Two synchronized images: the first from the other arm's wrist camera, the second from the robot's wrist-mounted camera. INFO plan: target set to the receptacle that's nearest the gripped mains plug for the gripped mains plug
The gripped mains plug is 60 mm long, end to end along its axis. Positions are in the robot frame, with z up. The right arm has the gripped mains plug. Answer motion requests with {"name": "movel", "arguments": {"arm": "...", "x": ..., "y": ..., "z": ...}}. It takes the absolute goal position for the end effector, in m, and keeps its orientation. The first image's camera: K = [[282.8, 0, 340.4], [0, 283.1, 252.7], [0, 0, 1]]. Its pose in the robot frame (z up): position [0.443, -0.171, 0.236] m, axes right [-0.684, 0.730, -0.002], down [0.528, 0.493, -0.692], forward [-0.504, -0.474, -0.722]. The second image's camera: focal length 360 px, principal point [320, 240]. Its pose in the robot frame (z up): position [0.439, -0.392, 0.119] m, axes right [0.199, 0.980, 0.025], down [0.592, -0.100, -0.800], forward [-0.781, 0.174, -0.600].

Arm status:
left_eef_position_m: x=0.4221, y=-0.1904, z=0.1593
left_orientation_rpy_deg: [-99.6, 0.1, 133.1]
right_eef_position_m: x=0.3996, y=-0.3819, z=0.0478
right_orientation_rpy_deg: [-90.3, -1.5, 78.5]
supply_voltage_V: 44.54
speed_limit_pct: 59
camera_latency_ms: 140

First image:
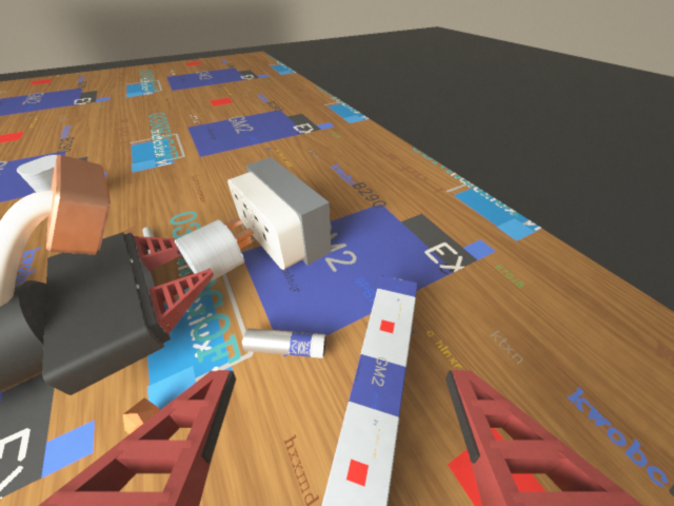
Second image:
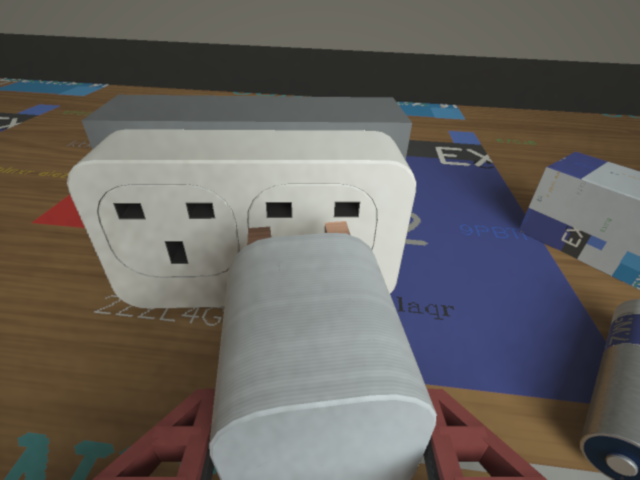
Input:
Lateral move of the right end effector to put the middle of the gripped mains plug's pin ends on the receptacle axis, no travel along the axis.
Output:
{"name": "movel", "arguments": {"arm": "right", "x": 0.4003, "y": -0.3771, "z": 0.0461}}
